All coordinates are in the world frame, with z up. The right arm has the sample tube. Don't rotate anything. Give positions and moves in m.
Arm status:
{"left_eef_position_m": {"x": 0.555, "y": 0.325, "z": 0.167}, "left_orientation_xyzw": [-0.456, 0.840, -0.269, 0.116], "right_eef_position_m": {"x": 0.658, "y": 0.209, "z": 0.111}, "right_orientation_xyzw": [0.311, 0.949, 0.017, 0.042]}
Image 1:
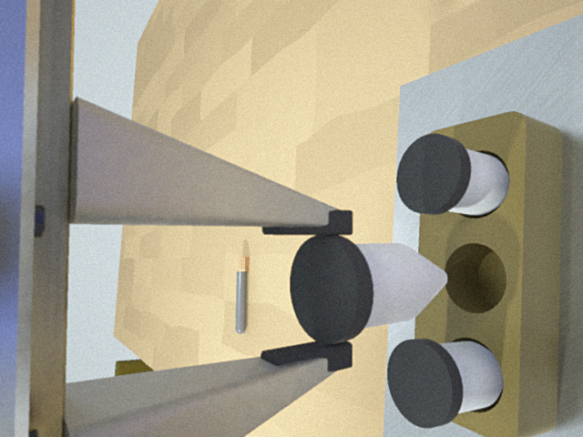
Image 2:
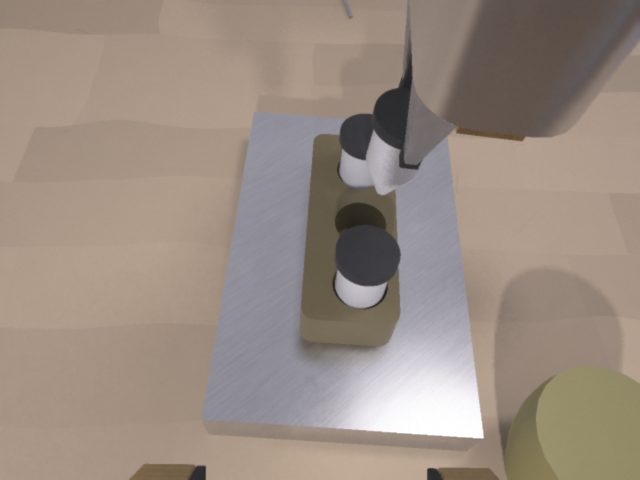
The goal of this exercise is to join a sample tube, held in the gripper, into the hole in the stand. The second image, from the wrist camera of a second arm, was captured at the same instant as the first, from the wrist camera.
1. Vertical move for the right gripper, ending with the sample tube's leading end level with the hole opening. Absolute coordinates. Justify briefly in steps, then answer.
Now at {"x": 0.658, "y": 0.209, "z": 0.111}
Move by {"x": 0.000, "y": 0.000, "z": -0.029}
x: 0.658 + 0.000 = 0.658
y: 0.209 + 0.000 = 0.209
z: 0.111 - 0.029 = 0.082
Final answer: {"x": 0.658, "y": 0.209, "z": 0.082}
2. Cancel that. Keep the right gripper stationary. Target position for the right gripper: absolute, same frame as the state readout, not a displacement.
{"x": 0.658, "y": 0.209, "z": 0.111}
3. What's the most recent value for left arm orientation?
[-0.456, 0.840, -0.269, 0.116]
